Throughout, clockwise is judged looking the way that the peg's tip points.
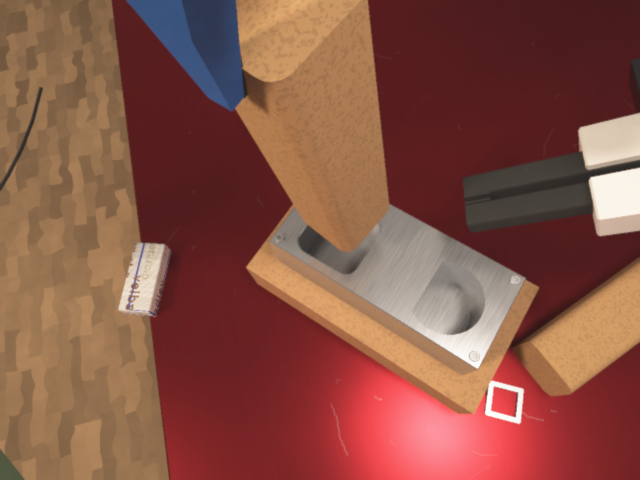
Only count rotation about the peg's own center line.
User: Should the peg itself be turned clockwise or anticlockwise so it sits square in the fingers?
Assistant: anticlockwise
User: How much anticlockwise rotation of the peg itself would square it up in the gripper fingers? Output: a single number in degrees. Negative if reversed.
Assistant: 10.2
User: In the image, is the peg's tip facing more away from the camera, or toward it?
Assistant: away
